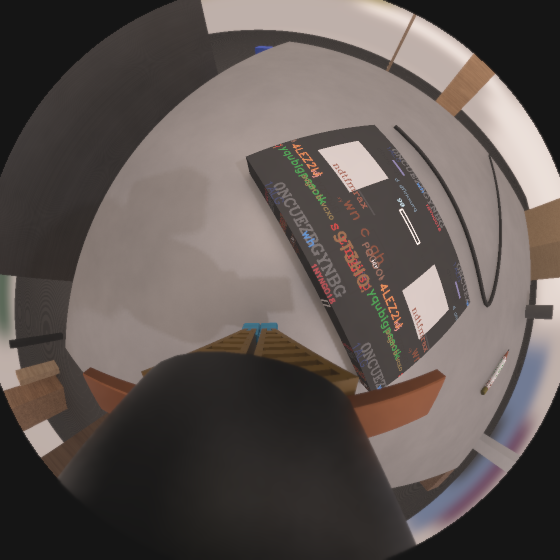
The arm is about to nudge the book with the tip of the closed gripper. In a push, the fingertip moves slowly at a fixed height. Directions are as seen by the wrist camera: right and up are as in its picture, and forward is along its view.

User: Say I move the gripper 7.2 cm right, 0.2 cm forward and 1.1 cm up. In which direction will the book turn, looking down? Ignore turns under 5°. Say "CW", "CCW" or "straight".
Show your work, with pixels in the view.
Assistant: The push goes from (260, 329) to (370, 308).
In the view, it goes mostly right.
The center of mass is at (384, 235).
The push's line passes below the center of mass.
Pushing right, below the center of mass, turns it counterclockwise.
Answer: CCW
